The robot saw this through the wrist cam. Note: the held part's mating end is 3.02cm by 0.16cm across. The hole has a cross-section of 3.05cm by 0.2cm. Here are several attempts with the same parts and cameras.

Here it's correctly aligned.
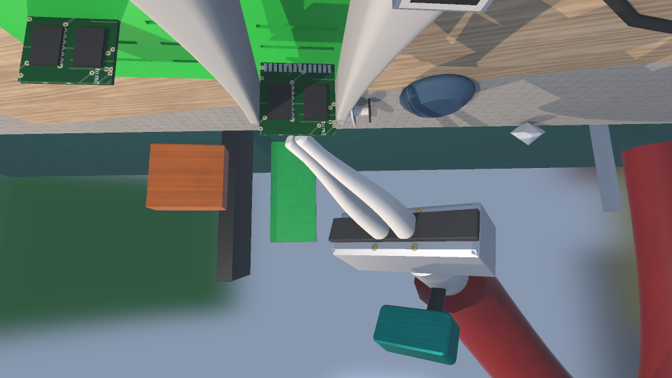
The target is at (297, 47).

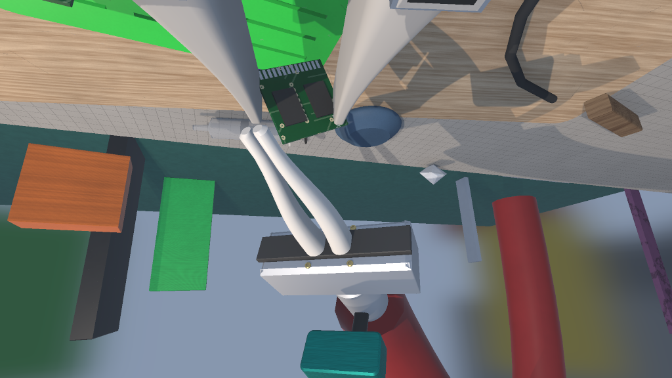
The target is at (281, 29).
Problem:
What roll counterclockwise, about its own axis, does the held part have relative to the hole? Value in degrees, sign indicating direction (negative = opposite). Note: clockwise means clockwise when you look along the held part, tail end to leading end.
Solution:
0.8
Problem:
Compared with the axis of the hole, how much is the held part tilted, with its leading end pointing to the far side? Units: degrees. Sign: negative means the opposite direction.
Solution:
-10.9
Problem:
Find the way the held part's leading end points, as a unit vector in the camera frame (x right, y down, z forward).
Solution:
[-0.39, -0.92, 0.06]
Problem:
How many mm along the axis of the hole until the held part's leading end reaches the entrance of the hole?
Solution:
16.2 mm

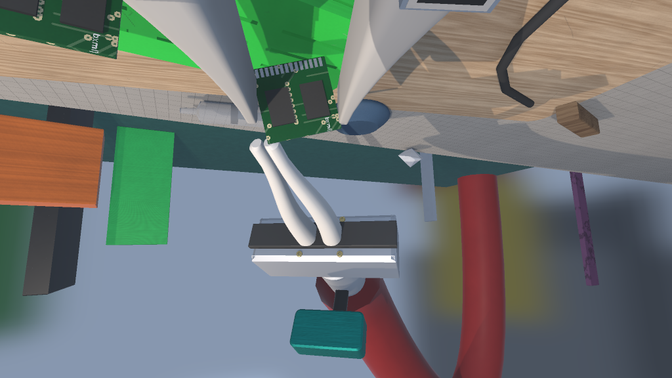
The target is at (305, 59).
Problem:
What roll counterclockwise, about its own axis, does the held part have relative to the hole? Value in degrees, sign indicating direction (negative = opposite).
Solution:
24.6
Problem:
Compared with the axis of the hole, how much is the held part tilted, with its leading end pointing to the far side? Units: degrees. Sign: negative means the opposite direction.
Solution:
-6.2
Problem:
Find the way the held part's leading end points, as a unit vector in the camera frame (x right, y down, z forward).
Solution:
[-0.23, -0.97, 0.04]
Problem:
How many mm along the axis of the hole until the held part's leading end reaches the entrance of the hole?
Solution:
4.2 mm

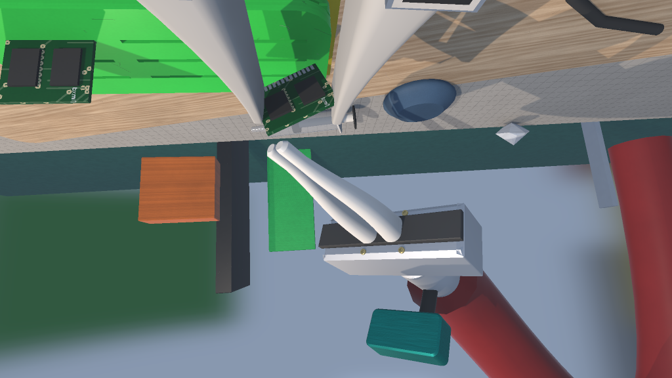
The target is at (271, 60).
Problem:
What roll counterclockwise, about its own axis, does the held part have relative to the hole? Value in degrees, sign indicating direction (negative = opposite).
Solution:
14.7
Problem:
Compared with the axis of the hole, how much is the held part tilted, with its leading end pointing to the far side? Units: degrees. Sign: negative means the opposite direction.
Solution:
32.5
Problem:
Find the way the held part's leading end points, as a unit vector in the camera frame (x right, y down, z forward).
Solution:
[-0.33, -0.70, 0.64]
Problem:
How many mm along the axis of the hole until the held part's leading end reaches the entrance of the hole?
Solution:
7.2 mm
